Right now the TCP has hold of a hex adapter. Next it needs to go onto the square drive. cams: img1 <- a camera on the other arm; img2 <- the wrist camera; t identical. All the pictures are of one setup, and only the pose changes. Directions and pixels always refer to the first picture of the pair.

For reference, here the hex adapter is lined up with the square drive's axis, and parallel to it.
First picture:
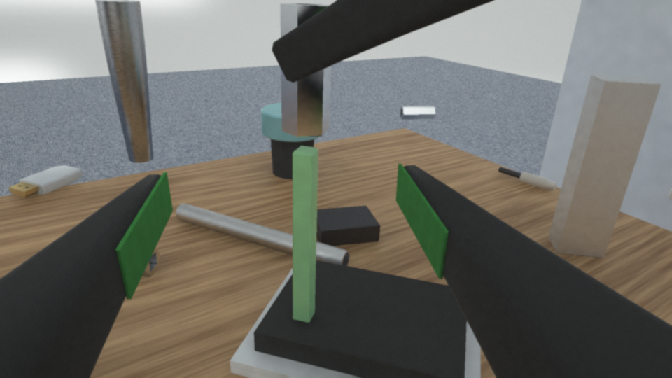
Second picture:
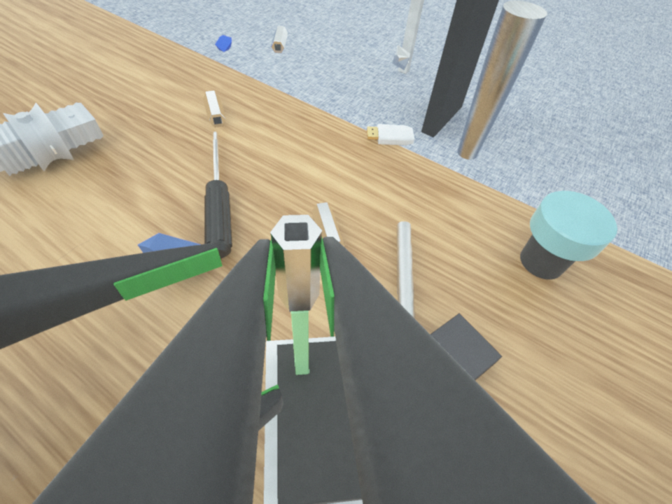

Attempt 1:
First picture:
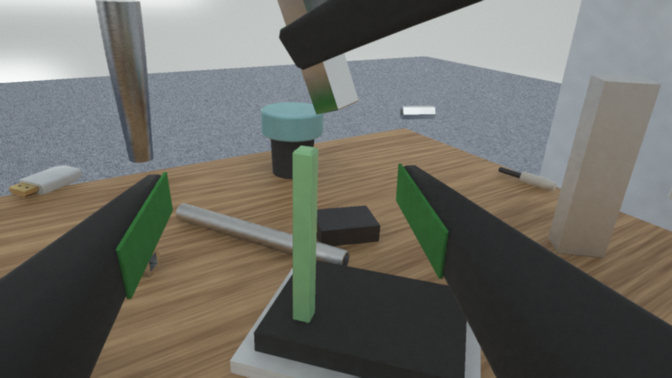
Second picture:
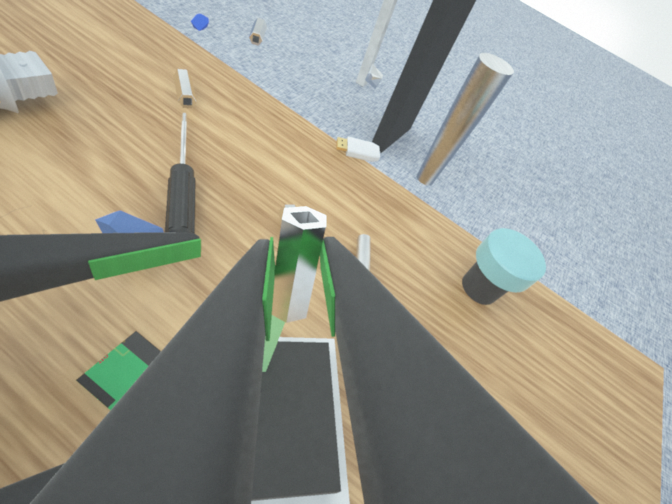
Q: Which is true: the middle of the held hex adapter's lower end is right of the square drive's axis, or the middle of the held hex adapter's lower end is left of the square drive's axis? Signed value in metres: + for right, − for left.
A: 0.009
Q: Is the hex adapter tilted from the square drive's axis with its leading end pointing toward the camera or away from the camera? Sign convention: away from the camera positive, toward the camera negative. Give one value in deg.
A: -5
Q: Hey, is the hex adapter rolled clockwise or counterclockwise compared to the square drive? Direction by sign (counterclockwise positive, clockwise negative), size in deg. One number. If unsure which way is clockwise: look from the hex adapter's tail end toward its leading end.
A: 21
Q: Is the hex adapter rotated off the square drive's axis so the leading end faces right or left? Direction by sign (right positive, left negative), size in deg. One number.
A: 20
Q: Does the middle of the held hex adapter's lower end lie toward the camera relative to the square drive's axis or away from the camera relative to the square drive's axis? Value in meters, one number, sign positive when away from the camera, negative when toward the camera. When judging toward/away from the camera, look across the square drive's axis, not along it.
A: -0.003
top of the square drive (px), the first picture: (305, 148)
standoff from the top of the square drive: 0.014 m

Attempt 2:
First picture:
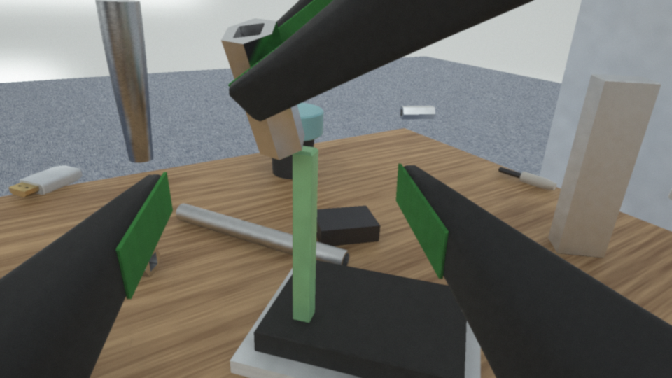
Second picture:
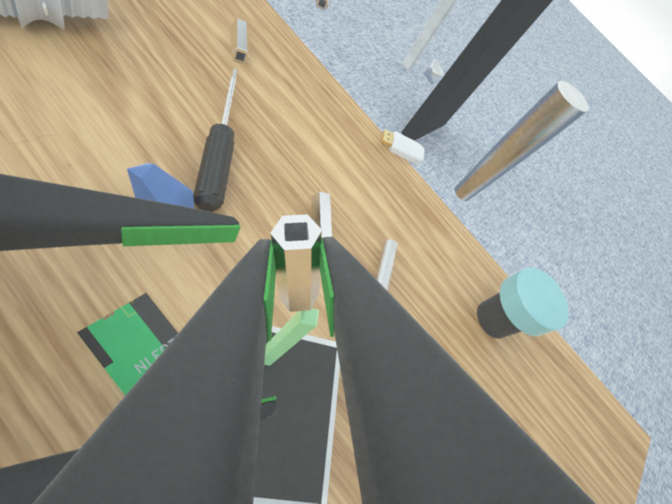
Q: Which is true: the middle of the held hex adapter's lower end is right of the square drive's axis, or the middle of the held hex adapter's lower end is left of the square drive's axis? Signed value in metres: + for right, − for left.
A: -0.007
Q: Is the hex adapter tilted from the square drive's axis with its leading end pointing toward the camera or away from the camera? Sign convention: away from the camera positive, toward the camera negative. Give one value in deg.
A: 18
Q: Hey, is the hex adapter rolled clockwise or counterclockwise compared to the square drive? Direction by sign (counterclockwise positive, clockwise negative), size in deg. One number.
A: 12
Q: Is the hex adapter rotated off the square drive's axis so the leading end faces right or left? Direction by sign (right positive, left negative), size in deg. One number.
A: 12
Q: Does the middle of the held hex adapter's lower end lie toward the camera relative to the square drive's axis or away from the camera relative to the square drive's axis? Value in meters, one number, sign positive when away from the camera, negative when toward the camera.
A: -0.004
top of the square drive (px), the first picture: (305, 148)
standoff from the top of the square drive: 0.002 m
